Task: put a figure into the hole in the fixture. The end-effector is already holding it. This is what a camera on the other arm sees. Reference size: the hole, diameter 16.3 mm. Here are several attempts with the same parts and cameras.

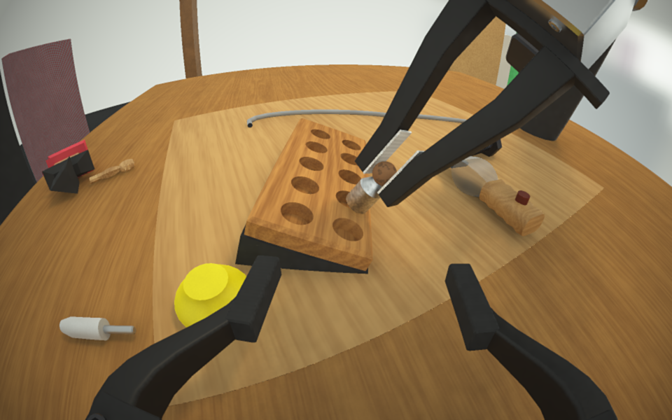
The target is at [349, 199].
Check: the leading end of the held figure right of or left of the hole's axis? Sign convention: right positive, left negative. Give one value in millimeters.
4.6
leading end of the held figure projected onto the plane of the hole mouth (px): [354, 207]
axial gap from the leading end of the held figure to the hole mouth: 2.8 mm

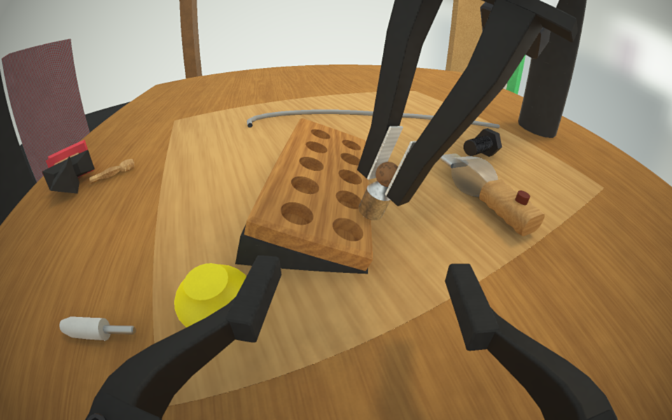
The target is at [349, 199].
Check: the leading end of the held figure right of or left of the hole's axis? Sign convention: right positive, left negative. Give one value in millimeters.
13.3
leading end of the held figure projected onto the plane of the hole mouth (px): [367, 216]
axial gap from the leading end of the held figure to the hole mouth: 3.1 mm

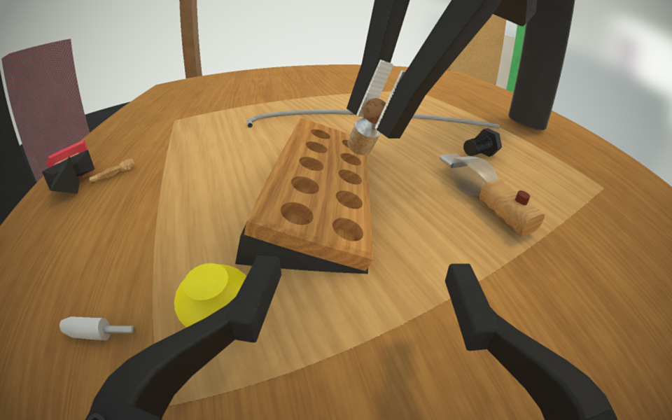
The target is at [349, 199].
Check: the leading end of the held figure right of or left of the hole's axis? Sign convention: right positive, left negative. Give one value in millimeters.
-7.0
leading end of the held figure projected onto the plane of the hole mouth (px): [340, 189]
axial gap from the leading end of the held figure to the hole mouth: 29.3 mm

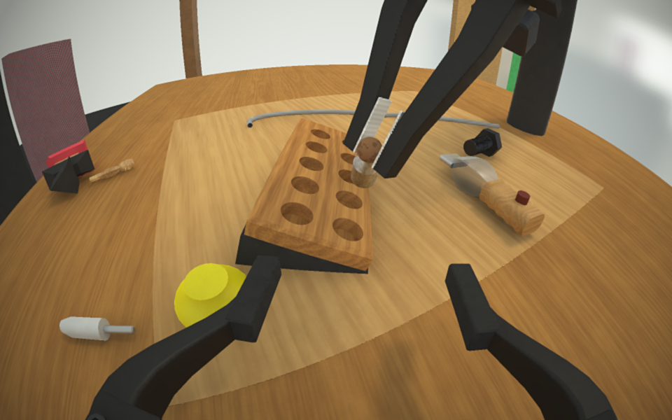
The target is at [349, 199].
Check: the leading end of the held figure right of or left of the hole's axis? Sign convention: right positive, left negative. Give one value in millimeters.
2.0
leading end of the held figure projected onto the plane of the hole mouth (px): [353, 198]
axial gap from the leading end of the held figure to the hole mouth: 14.9 mm

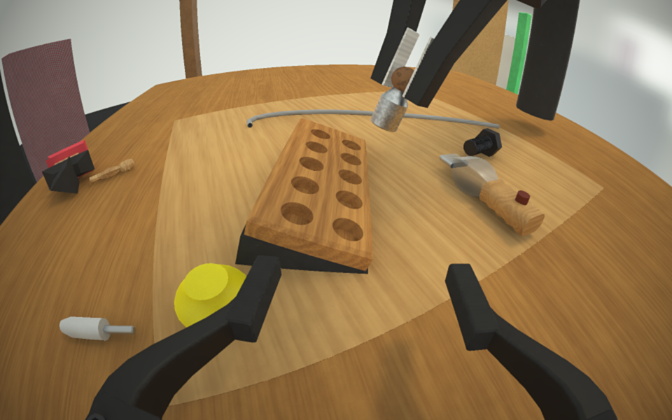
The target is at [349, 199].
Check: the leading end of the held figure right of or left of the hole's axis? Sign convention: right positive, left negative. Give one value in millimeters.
-0.3
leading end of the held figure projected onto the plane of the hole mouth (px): [348, 199]
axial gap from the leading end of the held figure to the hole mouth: 47.3 mm

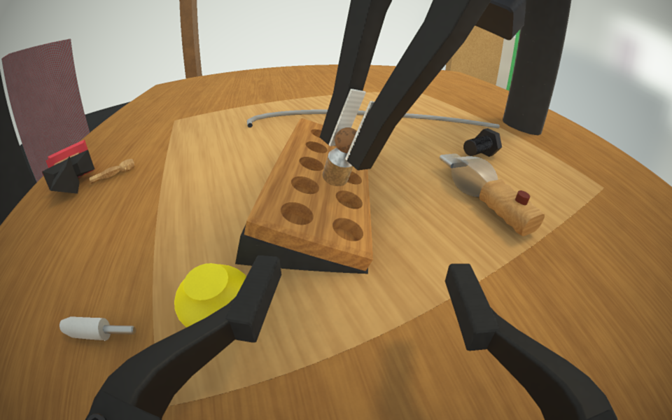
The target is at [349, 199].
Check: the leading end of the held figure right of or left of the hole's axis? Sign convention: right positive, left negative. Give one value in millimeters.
-12.1
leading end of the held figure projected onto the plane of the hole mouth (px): [327, 194]
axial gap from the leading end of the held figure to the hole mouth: 11.6 mm

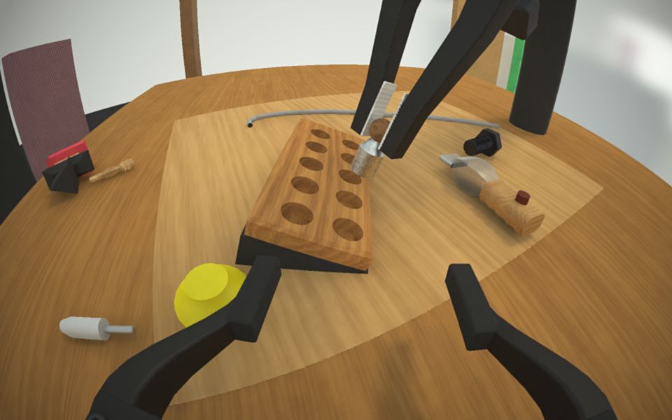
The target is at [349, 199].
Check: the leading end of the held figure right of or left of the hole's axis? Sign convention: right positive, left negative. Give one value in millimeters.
0.0
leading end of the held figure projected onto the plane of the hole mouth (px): [349, 199]
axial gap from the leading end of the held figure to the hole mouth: 19.2 mm

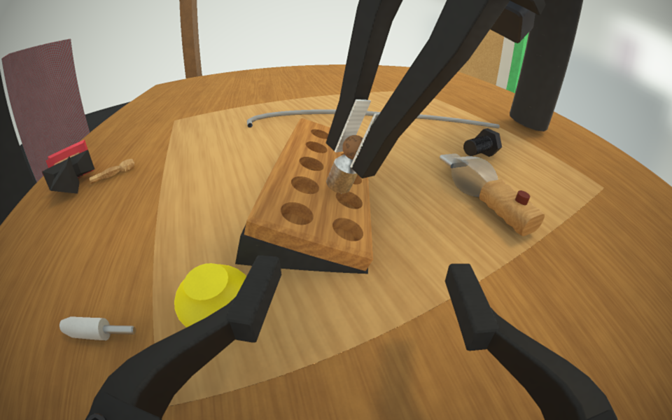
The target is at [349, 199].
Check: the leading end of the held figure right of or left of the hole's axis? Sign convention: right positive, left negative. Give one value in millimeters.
-8.9
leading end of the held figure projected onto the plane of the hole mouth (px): [333, 195]
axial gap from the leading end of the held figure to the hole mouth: 7.2 mm
